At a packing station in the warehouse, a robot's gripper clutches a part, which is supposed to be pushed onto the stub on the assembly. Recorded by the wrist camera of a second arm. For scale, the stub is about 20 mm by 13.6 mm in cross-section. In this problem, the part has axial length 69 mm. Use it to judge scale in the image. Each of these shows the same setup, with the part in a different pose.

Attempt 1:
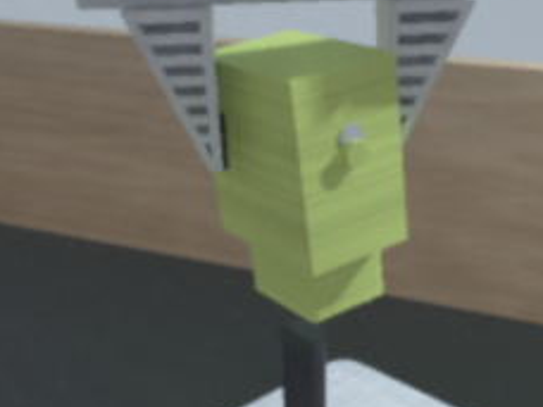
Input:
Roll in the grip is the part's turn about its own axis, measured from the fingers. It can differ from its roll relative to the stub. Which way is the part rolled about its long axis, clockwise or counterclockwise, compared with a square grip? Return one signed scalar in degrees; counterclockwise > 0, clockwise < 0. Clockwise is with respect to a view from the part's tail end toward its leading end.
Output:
30.9
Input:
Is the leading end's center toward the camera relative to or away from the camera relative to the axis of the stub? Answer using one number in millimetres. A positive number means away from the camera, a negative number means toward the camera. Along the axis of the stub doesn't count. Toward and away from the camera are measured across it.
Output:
0.3
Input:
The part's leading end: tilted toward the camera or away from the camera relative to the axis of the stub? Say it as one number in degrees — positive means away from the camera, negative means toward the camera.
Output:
0.2
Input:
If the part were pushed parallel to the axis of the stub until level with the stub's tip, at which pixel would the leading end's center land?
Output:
(319, 334)
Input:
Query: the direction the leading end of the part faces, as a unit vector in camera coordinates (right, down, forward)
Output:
[0.11, 0.86, 0.51]

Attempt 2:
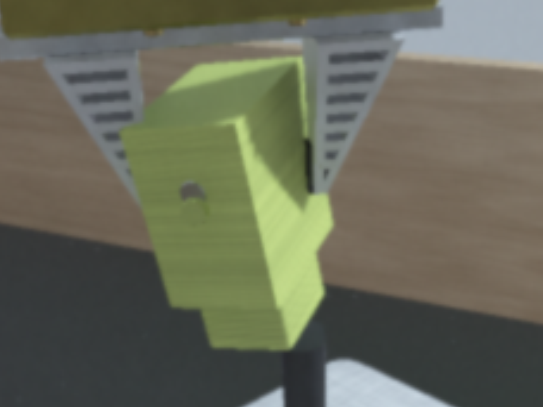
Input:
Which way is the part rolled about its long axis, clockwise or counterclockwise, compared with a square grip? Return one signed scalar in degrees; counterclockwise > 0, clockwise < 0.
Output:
-28.5
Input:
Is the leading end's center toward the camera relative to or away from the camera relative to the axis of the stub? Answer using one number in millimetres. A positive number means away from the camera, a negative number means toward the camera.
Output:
-3.7
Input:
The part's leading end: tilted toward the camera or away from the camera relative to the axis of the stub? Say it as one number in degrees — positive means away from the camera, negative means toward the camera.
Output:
2.5
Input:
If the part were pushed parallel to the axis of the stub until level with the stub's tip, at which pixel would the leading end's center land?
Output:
(269, 342)
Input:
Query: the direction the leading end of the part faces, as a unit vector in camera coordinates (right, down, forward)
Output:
[0.18, 0.82, 0.54]

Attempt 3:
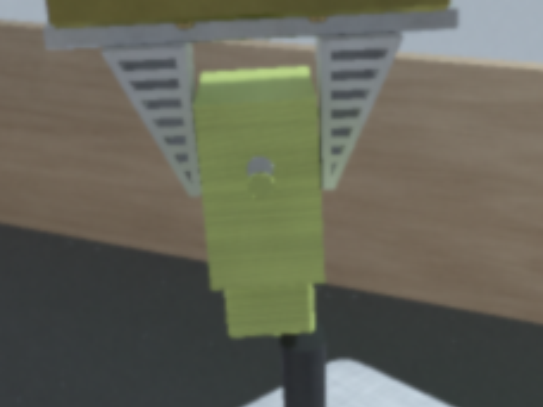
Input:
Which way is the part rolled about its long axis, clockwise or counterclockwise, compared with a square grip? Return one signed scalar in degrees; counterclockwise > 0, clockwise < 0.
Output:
0.0
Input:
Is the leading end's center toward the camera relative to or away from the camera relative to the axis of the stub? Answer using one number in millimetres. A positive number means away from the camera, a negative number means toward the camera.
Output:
8.8
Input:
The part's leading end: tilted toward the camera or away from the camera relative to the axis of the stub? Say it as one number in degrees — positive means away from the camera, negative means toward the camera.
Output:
-4.1
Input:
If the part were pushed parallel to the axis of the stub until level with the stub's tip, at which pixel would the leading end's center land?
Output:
(271, 322)
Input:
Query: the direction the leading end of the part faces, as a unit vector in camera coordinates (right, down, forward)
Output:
[0.05, 0.90, 0.44]

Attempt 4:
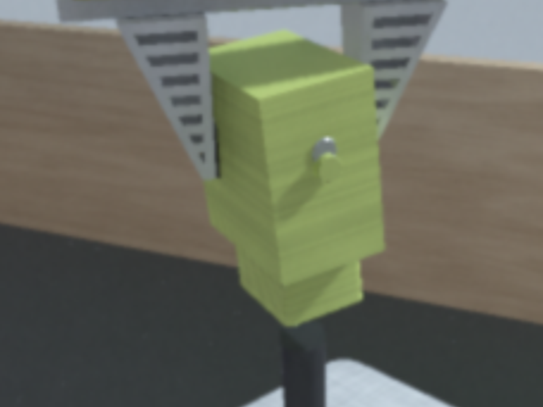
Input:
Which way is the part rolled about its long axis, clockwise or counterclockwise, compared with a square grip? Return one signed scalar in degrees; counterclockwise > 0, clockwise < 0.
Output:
17.5
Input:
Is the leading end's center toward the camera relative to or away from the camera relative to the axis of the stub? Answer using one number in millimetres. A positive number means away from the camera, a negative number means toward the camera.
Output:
2.8
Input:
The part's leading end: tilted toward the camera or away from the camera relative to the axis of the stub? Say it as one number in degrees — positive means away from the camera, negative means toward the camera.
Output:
3.7
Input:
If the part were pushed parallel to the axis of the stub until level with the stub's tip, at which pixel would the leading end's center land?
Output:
(301, 330)
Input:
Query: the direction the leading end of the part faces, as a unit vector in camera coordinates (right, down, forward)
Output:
[0.10, 0.82, 0.56]

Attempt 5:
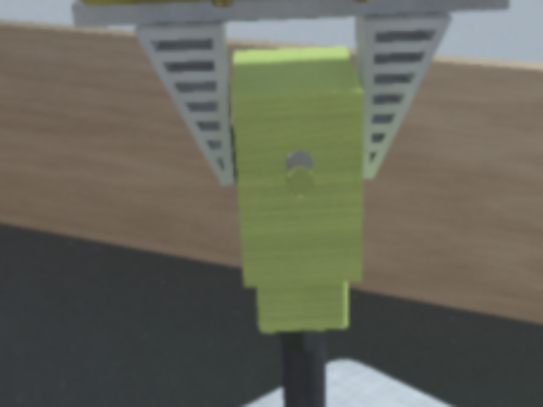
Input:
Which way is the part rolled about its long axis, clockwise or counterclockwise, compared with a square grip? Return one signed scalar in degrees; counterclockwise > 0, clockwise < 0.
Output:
0.0
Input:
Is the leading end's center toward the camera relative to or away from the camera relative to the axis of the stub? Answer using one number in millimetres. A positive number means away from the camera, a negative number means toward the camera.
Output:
0.0
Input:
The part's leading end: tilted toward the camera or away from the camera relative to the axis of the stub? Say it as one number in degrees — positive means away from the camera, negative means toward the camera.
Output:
0.0
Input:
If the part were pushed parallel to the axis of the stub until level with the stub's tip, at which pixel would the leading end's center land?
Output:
(302, 334)
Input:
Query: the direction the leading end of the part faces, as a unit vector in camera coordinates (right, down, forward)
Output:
[0.03, 0.86, 0.50]

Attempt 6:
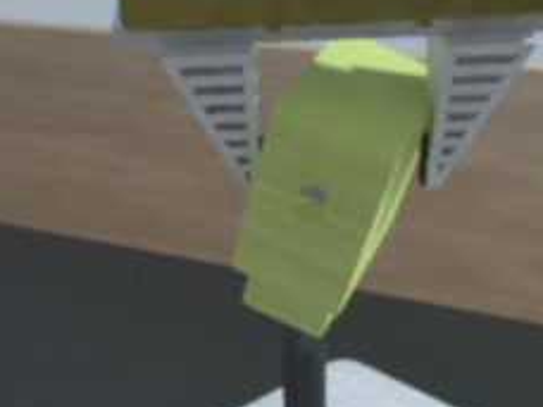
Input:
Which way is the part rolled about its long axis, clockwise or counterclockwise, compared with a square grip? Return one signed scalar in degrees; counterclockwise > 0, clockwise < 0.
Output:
-25.5
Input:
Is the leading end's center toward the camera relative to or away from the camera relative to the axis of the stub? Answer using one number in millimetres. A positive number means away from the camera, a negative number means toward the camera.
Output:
2.3
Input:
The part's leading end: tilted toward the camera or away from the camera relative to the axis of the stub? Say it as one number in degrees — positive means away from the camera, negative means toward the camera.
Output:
18.0
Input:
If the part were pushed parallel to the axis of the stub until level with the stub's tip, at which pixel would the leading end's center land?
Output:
(301, 331)
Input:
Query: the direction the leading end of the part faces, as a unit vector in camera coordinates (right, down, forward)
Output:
[-0.24, 0.65, 0.72]

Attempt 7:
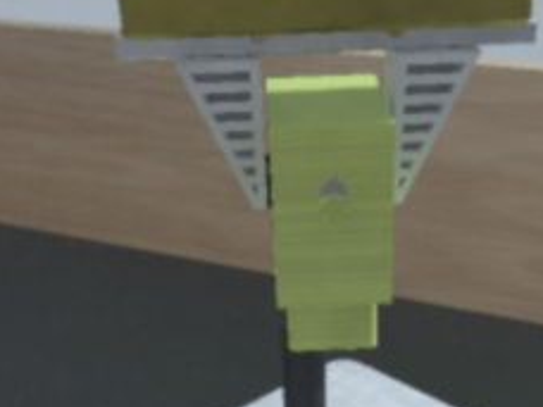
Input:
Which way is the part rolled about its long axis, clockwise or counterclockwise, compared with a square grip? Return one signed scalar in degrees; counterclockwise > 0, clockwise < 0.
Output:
0.0
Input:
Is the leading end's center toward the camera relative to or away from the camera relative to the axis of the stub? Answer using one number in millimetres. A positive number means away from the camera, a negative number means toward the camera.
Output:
5.0
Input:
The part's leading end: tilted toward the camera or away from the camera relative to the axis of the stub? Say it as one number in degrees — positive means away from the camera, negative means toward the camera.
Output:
0.0
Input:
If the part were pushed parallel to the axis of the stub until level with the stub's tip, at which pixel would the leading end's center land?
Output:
(329, 326)
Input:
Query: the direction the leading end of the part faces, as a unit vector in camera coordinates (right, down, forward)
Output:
[0.03, 0.86, 0.50]

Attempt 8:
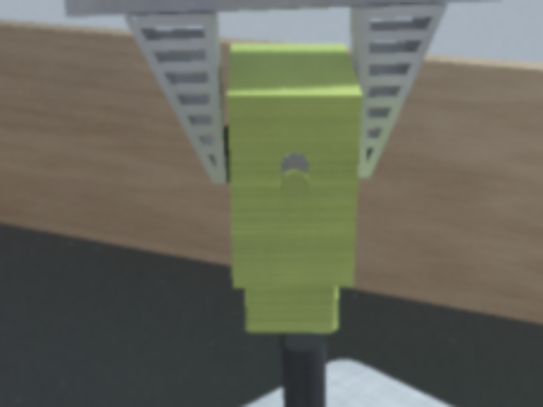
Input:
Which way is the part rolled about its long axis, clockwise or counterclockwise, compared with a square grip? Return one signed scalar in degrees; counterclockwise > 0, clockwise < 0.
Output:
0.0
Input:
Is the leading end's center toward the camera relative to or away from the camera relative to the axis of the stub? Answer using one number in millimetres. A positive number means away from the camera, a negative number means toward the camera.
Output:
-3.7
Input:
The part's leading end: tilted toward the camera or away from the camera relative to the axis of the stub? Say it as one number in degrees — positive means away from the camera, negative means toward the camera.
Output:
1.6
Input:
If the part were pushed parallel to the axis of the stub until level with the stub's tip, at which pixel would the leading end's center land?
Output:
(291, 341)
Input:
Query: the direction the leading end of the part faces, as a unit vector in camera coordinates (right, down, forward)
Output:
[-0.01, 0.85, 0.53]
